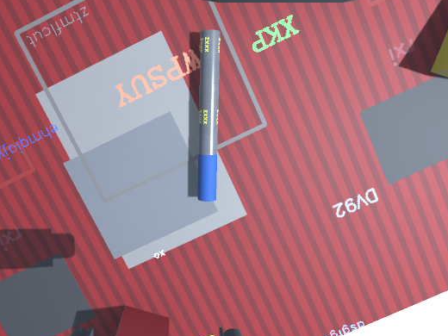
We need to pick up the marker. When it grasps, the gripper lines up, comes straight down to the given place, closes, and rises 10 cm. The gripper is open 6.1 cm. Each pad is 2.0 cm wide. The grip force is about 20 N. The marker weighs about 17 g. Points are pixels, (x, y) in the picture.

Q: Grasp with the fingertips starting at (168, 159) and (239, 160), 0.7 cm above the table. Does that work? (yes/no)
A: yes
